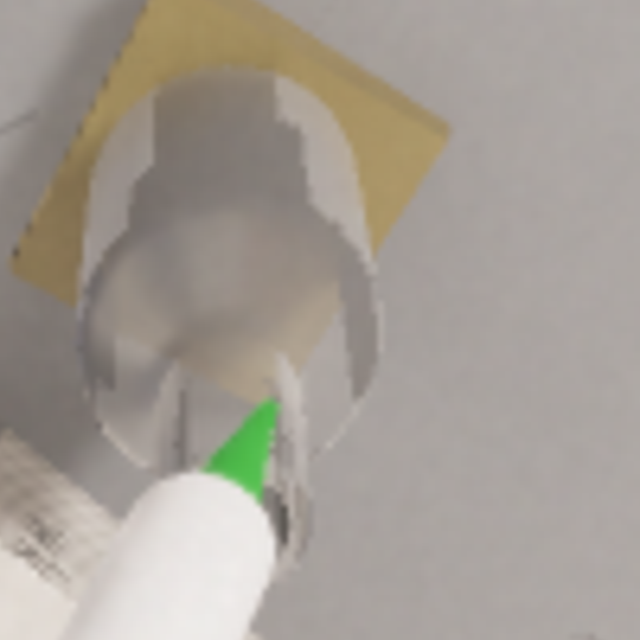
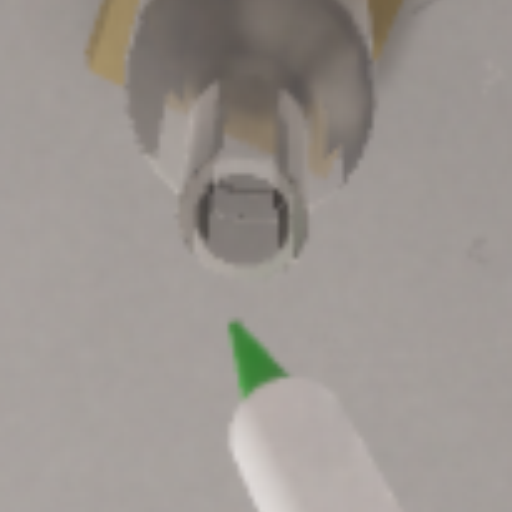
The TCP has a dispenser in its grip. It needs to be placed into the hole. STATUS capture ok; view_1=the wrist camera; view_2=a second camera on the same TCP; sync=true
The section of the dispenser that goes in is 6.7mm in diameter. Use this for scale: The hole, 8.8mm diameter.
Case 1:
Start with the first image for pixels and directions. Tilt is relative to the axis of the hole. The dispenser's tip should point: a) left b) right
a
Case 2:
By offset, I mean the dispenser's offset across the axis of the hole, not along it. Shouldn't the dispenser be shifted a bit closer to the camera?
No
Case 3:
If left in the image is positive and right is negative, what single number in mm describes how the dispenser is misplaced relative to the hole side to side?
-3 mm
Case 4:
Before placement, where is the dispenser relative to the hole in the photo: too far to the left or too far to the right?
It's too far to the right.
